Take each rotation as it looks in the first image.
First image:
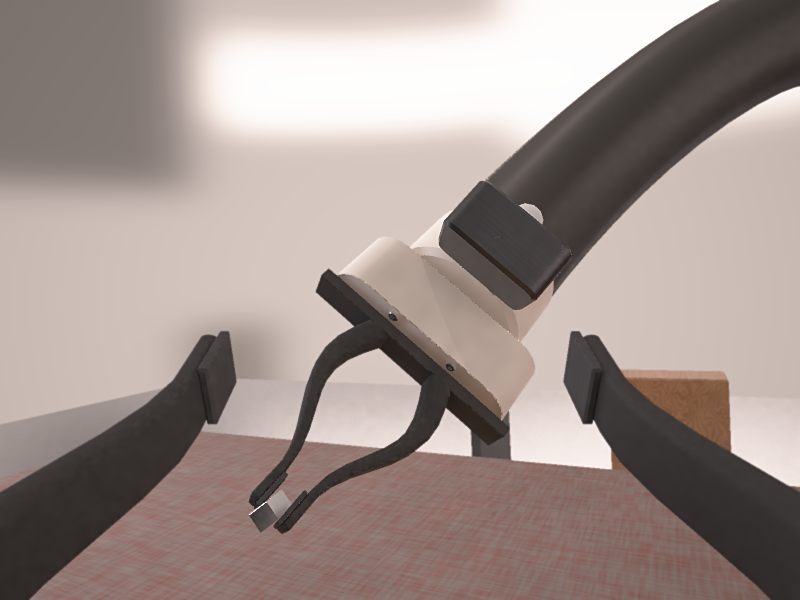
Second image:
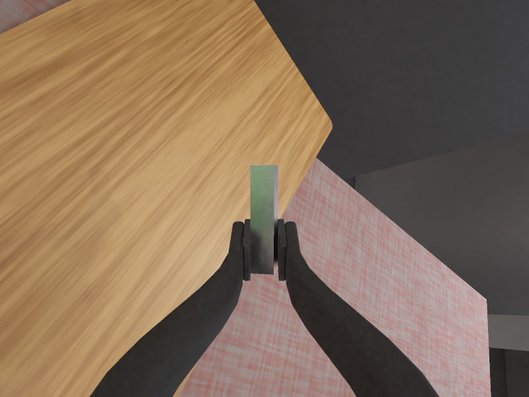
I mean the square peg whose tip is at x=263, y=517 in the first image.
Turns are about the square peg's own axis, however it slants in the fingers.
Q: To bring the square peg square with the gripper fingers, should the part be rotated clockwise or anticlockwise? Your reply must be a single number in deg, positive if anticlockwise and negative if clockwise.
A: +12

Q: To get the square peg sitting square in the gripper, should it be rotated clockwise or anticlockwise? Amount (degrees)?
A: 12° anticlockwise
